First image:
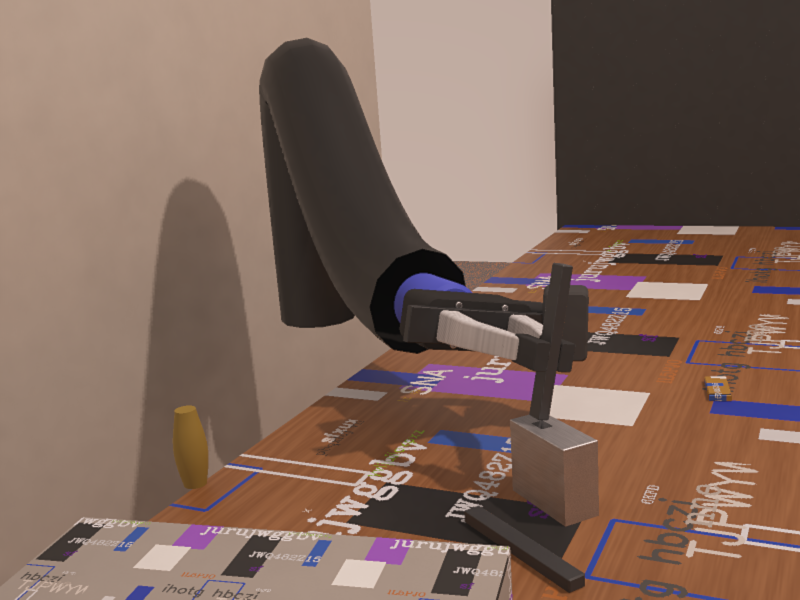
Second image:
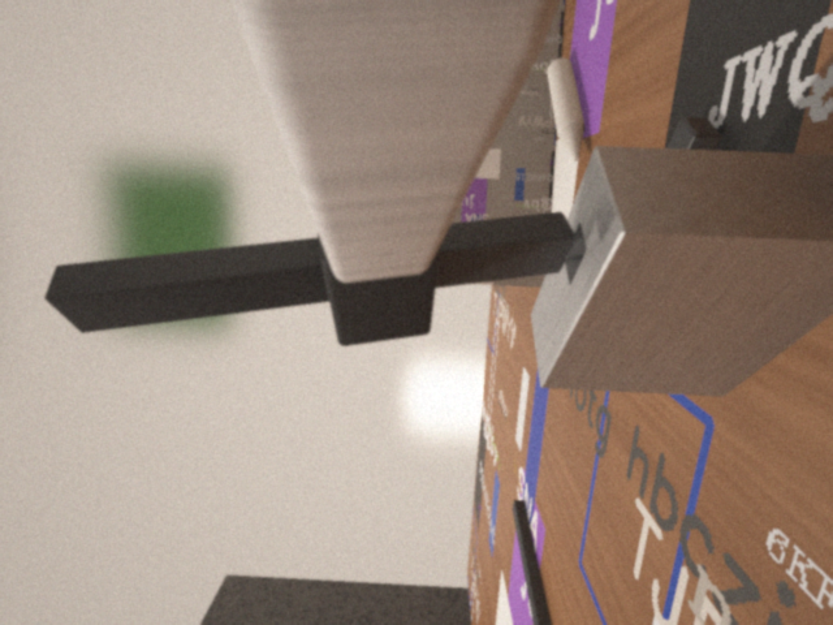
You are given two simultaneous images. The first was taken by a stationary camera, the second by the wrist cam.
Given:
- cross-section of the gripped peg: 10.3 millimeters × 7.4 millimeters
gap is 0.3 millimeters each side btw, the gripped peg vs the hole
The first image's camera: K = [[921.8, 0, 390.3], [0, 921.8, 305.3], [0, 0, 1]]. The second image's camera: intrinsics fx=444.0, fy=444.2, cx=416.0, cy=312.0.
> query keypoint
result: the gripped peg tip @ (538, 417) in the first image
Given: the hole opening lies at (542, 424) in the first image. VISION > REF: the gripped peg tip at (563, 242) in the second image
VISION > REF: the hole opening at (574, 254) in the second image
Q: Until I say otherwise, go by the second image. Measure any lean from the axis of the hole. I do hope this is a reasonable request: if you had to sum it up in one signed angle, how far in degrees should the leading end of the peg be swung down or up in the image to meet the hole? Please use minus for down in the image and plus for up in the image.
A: -9°
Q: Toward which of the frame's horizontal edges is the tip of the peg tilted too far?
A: Toward the top edge
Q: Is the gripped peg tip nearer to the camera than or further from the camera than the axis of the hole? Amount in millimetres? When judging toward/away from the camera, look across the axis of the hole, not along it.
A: Nearer, 2.1 mm
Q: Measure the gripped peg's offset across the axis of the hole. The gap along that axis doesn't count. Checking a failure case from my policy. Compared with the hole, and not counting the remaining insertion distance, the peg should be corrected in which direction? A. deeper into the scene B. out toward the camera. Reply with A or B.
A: A
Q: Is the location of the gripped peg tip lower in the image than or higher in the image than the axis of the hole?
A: Higher
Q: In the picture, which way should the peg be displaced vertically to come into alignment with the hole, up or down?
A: Down
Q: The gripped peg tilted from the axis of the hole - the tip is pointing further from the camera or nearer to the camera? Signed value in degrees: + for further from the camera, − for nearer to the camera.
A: 10
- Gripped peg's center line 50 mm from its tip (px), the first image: (552, 331)
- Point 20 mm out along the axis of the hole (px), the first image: (541, 391)
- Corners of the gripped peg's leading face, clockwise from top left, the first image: (530, 415), (538, 415), (547, 420), (538, 420)
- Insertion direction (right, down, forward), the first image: [0.07, 0.96, 0.26]
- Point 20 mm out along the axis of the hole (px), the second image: (474, 249)
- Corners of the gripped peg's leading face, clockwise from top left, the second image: (564, 214), (576, 237), (561, 269), (551, 247)
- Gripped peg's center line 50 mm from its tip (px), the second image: (300, 273)
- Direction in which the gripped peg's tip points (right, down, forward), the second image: [0.98, -0.13, 0.13]
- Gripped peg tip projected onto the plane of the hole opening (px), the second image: (579, 243)
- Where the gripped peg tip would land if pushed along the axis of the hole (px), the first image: (539, 423)
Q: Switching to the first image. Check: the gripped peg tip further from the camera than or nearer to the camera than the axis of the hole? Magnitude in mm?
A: Further, 2.5 mm
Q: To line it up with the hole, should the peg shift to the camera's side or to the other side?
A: the camera's side
